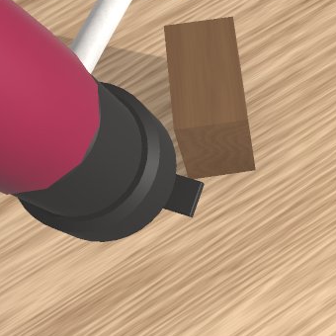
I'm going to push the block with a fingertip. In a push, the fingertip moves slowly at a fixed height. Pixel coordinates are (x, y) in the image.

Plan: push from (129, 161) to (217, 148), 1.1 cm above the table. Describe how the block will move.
It slides, and turns counterclockwise by about 30° (seen from above).
